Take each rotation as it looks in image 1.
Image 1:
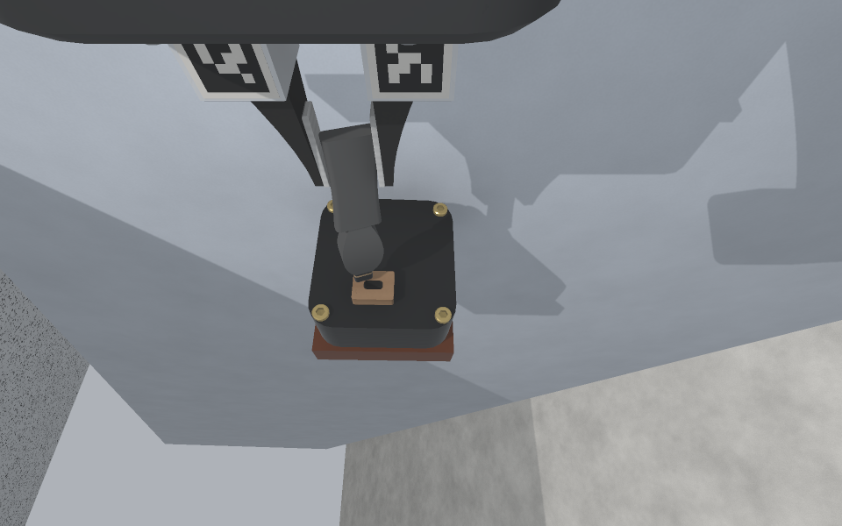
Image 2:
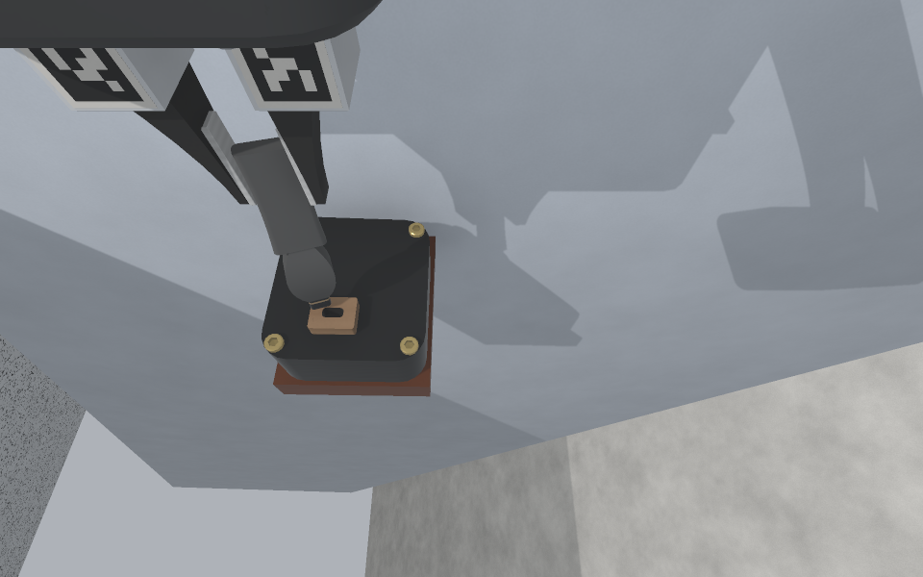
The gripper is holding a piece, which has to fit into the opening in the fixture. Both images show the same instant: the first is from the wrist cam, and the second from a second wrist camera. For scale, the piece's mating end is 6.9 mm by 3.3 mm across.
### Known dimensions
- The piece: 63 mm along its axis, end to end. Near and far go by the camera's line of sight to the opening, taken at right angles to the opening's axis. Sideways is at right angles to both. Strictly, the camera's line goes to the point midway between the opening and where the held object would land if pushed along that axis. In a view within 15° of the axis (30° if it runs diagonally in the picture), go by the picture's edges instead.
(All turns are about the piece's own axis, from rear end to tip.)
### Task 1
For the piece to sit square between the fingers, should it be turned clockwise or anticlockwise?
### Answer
Clockwise
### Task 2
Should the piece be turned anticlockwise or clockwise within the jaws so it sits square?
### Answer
Clockwise
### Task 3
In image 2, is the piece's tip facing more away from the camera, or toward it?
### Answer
Away
